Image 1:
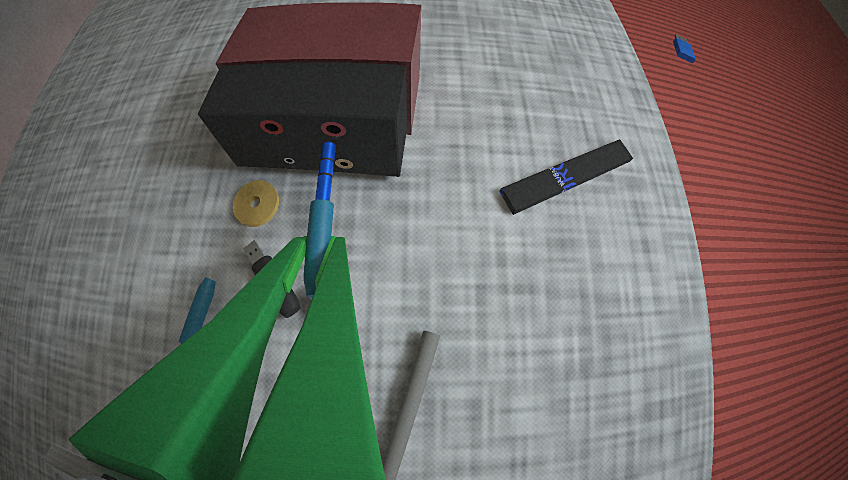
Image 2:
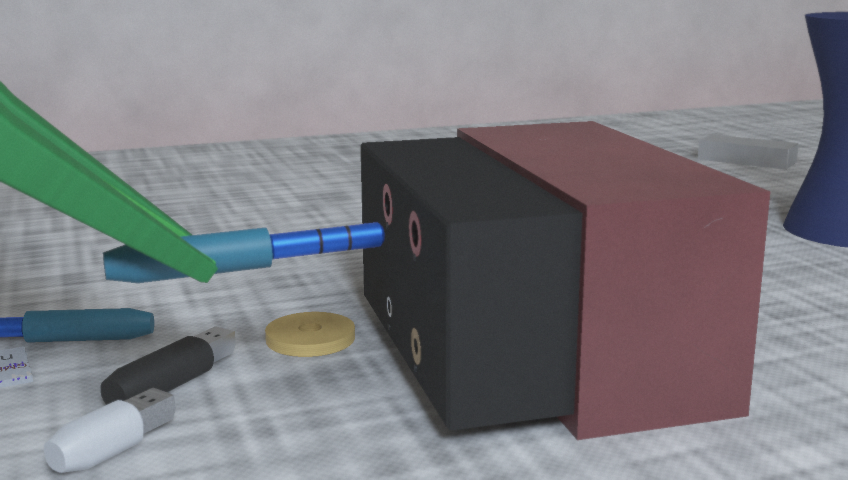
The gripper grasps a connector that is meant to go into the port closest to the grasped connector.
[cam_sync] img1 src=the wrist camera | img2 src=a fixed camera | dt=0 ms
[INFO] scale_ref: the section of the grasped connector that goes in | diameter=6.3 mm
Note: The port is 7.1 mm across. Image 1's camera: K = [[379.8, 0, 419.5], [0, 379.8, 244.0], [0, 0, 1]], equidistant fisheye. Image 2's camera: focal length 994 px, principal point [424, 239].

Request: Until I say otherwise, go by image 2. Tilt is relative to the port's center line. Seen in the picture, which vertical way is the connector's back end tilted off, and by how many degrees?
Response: Down, 1.9°
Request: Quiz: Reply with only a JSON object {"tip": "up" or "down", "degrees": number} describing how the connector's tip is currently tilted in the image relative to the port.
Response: {"tip": "up", "degrees": 1.9}
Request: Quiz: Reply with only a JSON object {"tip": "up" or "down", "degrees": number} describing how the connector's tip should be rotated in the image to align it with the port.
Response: {"tip": "down", "degrees": 1.9}
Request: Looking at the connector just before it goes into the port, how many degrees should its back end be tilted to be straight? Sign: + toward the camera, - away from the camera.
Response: -5.8°
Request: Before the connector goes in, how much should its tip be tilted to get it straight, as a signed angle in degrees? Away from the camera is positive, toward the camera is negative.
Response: -5.8°
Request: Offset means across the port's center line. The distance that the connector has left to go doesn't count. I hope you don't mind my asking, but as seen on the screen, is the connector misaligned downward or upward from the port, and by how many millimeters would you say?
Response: Upward, 1 mm
